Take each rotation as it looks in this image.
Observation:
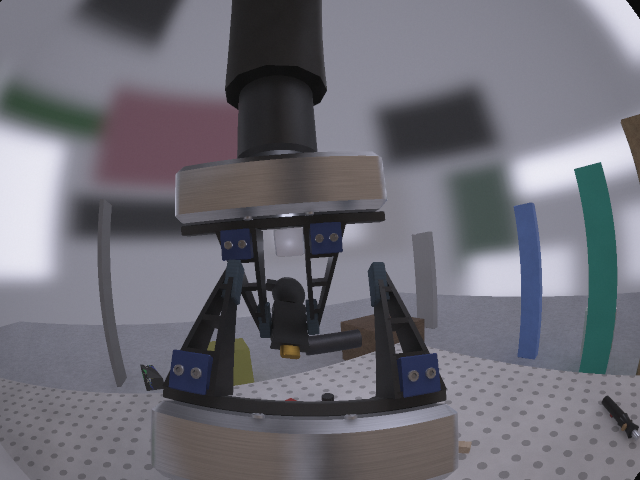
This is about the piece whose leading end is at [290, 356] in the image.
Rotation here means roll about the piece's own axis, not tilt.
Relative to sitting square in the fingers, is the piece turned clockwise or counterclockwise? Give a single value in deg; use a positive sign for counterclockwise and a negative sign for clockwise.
-18.0
